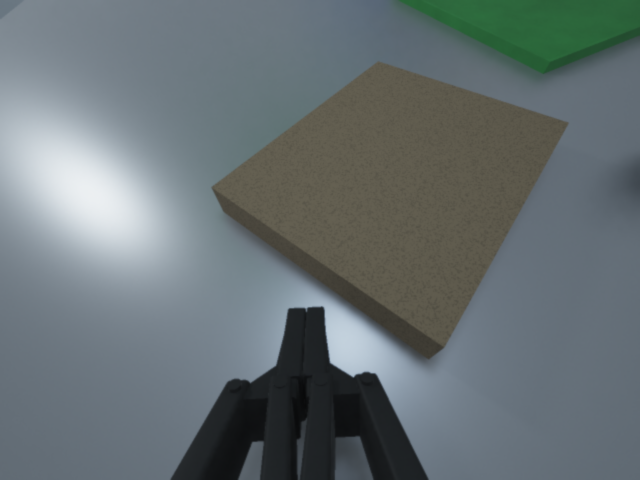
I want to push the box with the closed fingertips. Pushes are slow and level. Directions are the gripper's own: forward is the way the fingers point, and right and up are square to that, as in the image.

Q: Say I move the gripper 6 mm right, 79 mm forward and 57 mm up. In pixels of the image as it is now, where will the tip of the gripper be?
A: (314, 182)

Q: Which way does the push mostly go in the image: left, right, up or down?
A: up

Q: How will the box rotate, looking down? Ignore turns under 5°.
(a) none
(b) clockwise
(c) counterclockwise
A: b
